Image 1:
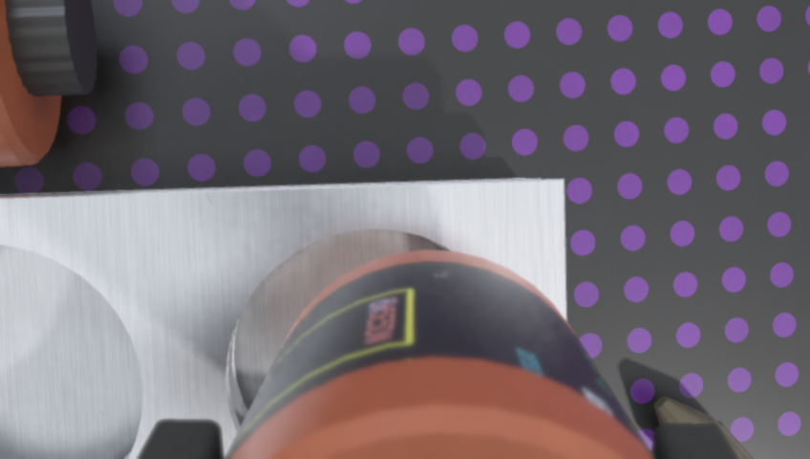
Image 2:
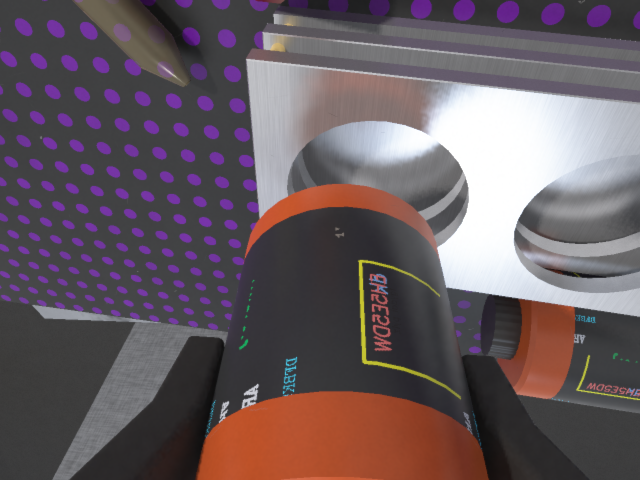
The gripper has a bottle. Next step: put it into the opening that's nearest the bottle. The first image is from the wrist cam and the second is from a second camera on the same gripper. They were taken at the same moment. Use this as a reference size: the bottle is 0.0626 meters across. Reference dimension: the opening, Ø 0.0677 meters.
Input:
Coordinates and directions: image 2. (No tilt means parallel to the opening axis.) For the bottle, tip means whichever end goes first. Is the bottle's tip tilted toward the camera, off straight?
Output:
No.

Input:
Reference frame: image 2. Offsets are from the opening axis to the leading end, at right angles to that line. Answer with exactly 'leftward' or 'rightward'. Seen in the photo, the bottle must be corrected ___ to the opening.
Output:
rightward

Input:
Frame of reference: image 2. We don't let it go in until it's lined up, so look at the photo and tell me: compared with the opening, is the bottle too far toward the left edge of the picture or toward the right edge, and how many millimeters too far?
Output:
Toward the left edge, 8.2 mm

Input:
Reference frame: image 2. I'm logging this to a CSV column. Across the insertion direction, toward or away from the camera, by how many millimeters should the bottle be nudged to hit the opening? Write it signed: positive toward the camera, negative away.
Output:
1.1

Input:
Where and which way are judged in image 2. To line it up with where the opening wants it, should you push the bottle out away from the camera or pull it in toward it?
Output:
Pull in

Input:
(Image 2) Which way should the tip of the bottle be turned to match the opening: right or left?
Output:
Right

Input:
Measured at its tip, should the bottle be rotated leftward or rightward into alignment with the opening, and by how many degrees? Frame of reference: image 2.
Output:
Rightward, 8°

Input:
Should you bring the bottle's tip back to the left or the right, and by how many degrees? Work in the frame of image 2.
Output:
The right, 8°
